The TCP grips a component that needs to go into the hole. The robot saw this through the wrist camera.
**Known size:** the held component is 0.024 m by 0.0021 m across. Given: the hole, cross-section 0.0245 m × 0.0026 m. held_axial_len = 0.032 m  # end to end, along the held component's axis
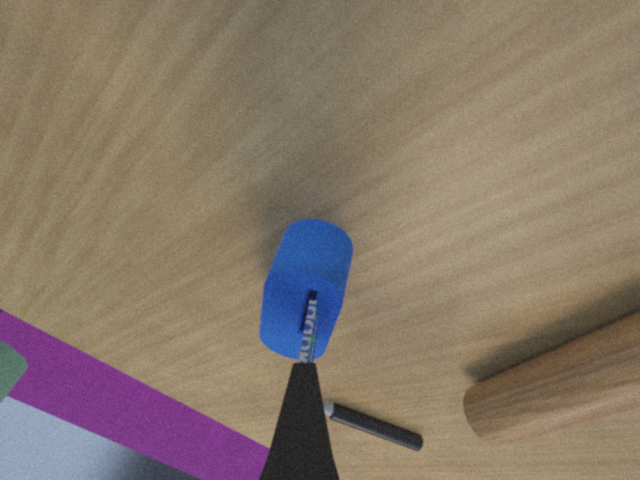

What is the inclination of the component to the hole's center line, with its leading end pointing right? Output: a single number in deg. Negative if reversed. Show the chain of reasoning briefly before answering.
Leading end at [313, 319]
10 mm back along its center line: [308, 350]
If it were straight, that would be at [306, 348]
The difference has a component of 2.8 px right
At about 3.46 px/mm, that's 2.8 / 3.46 = 0.8 mm
Its tail end leans asin(0.8 / 10) = 5° that way, so its leading end points left
So: -5
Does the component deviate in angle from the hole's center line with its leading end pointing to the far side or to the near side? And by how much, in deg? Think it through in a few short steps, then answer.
Leading end at [313, 319]
10 mm back along its center line: [308, 350]
If it were straight, that would be at [306, 348]
The difference has a component of 1.2 px to the far side
At about 1.64 px/mm, that's 1.2 / 1.64 = 0.7 mm
Its tail end leans asin(0.7 / 10) = 4° that way, so its leading end points to the near side
So: Near side, 4°
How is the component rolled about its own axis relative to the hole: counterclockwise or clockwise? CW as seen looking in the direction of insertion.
Counterclockwise
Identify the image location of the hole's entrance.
[307, 313]
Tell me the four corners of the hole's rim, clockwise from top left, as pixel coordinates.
[308, 290], [317, 292], [306, 334], [298, 332]
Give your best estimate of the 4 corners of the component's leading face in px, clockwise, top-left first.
[309, 299], [317, 300], [317, 336], [310, 336]
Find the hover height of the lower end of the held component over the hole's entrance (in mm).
1.2 mm
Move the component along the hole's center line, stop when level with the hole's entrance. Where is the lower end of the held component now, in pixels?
[314, 316]
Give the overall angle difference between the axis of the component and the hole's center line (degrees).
6°
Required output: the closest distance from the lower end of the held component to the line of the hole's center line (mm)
2.3 mm
